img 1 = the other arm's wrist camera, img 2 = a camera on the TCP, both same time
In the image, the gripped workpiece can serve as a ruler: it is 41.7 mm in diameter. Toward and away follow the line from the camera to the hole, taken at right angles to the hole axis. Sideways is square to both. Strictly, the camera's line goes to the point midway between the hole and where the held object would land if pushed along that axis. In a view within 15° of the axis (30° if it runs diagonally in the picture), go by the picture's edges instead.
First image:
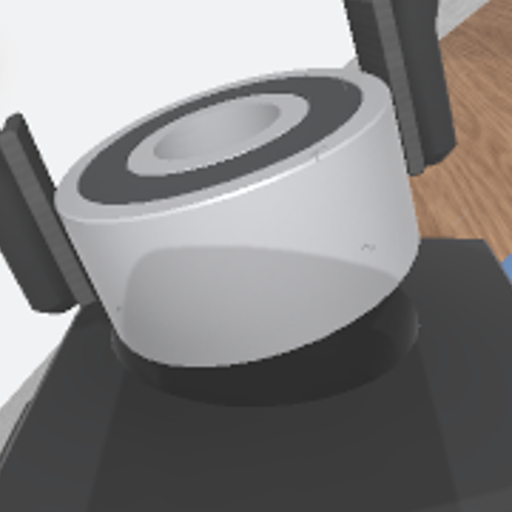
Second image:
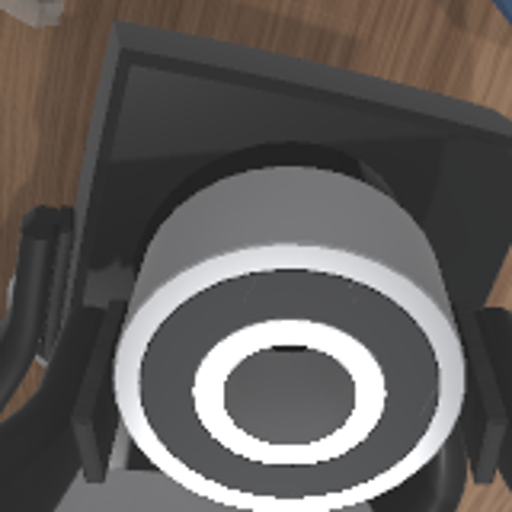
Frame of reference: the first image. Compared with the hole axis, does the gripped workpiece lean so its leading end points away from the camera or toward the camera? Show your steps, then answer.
If it were straight, the gripped workpiece would be seen about 66° from end-on
It's seen about 62° from end-on
Its back end leans 66 - 62 = 4° toward the camera, so its leading end points away from the camera
Final answer: Away
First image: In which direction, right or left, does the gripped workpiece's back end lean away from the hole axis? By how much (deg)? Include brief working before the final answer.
Leading end at (261,260)
10 mm back along its center line: (238,194)
If it were straight, that would be at (258,188)
The difference has a component of 20.0 px left
At about 8.05 px/mm, that's 20.0 / 8.05 = 2.5 mm
Its back end leans asin(2.5 / 10) = 14° that way, so its leading end points right
Final answer: 14 degrees left
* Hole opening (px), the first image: (264,314)
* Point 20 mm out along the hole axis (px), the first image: (258,174)
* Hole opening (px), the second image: (275,278)
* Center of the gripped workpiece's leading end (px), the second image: (289,306)
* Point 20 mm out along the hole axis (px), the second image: (315,357)
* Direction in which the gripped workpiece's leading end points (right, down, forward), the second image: [0.00, -0.54, 0.84]
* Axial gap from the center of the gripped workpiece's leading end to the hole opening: 8.1 mm
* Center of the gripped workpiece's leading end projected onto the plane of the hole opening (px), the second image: (275,277)
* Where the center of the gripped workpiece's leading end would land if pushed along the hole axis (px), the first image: (263,314)
